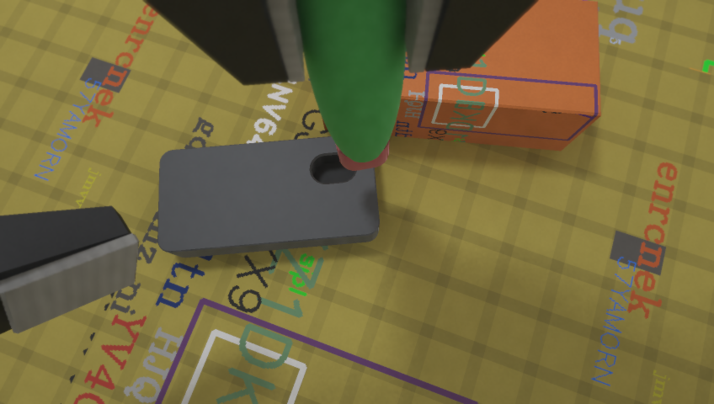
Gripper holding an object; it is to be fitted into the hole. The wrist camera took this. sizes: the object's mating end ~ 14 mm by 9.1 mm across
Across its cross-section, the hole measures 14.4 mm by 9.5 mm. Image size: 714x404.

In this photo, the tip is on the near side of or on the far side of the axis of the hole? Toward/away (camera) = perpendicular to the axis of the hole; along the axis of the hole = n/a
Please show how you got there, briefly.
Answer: Tip at [363, 154], hole at [333, 167]
Gap along the axis ≈ 21.8 mm
Pushed straight in, it lands at [364, 178]
Its miss has a component of 13.6 px to the near side
Scale that way ≈ 2.93 px/mm
Offset = 13.6 / 2.93 = 4.6 mm
Answer: near side

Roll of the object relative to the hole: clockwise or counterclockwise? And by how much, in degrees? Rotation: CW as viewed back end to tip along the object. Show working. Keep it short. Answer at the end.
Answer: Across its tip, its midline runs from [340, 158] to [387, 150]
Matched to the hole, that would run from [340, 156] to [387, 152]
So it's rolled about 5° counterclockwise
Answer: counterclockwise, 5°

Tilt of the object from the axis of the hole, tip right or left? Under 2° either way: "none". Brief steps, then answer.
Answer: Tip at [363, 154]
50 mm back along its center line: [355, 53]
If it were straight, that would be at [362, 53]
The difference has a component of 6.9 px left
At about 5.77 px/mm, that's 6.9 / 5.77 = 1.2 mm
Its back end leans asin(1.2 / 50) = 1° that way, so its tip points right
Answer: none

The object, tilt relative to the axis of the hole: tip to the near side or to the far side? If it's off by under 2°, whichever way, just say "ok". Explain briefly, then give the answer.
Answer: Tip at [363, 154]
50 mm back along its center line: [355, 53]
If it were straight, that would be at [362, 53]
The difference has a component of 1.4 px to the far side
At about 5.12 px/mm, that's 1.4 / 5.12 = 0.3 mm
Its back end leans asin(0.3 / 50) = 0° that way
Answer: ok
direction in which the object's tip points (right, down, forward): [0.04, 0.25, 0.97]
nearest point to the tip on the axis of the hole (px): [328, 142]
